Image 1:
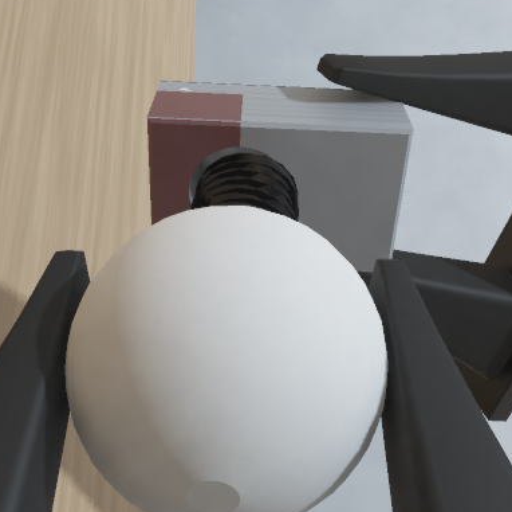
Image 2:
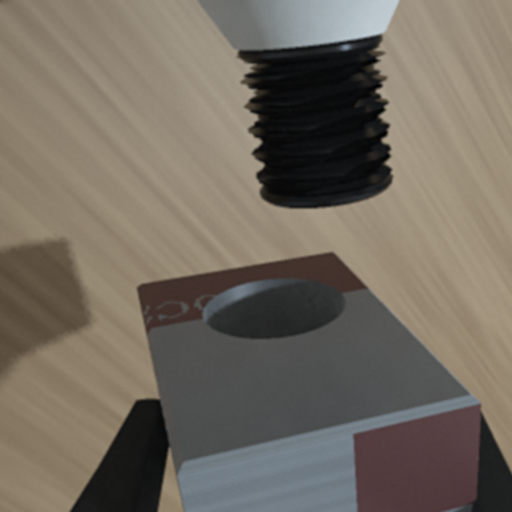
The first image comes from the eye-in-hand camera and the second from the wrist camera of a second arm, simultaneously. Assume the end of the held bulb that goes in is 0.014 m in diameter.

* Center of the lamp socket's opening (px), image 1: (239, 193)
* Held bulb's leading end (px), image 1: (246, 195)
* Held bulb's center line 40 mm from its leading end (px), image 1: (220, 429)
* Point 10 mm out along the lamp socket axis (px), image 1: (237, 227)
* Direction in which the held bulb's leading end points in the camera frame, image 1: [0.04, -0.56, 0.83]
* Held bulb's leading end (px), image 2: (326, 189)
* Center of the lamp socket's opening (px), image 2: (274, 306)
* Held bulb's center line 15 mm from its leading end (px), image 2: (308, 27)
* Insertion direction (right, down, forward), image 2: [0.05, 0.87, 0.48]
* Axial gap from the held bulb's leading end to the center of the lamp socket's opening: 12 mm
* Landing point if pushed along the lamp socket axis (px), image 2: (333, 300)
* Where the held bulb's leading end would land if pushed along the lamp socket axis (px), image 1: (248, 156)
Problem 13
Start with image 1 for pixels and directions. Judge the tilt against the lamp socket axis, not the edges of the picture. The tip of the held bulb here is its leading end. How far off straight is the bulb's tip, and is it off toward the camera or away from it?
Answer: 2.5°, toward the camera
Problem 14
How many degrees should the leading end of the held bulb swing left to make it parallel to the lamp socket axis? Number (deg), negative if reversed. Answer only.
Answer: 1.7
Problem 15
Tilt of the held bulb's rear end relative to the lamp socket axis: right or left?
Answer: Left
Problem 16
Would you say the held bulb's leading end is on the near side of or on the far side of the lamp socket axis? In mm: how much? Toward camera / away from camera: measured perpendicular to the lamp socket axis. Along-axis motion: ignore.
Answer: Near side, 6 mm
